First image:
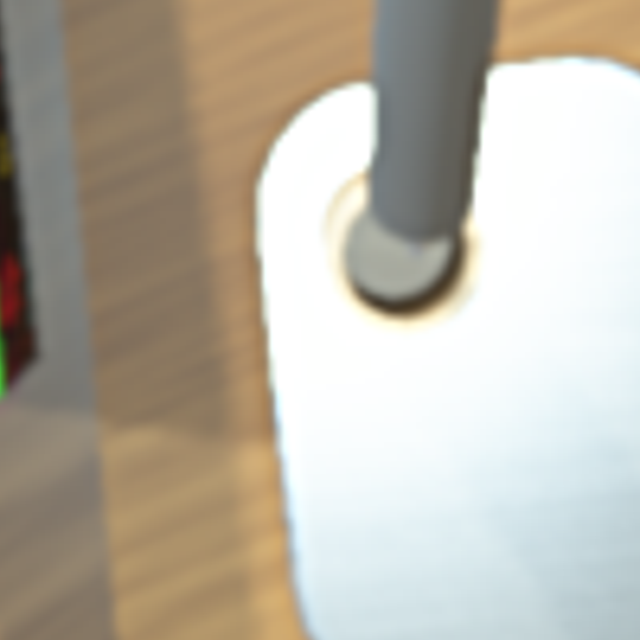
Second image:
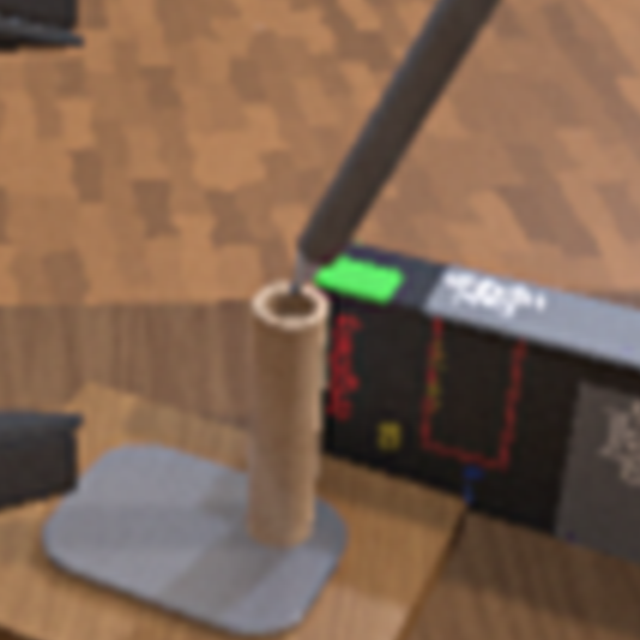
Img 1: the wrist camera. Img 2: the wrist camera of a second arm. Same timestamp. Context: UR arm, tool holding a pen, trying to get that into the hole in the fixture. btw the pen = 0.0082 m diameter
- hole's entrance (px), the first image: (405, 254)
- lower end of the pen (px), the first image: (417, 247)
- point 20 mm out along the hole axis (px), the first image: (413, 264)
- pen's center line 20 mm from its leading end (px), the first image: (426, 143)
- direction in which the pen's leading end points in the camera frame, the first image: [-0.06, 0.53, 0.85]
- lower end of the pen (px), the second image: (292, 292)
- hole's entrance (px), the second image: (290, 304)
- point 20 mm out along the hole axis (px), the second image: (295, 209)
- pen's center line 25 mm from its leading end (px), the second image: (350, 196)
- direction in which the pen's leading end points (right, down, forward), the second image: [-0.30, 0.66, 0.69]
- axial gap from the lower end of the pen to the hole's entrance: 3 mm
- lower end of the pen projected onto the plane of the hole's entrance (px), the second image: (291, 307)
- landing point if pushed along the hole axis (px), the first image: (415, 246)

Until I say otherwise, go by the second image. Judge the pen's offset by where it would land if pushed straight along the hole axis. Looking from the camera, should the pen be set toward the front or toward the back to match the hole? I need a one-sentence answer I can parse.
It should be set toward the back.

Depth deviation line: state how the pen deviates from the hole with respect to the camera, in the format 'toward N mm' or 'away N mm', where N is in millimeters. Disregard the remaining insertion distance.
toward 1 mm

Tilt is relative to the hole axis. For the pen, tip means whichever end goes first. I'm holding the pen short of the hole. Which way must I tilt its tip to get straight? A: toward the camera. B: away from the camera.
A

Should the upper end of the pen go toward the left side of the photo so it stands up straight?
Yes

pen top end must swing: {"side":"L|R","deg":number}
{"side":"L","deg":20}
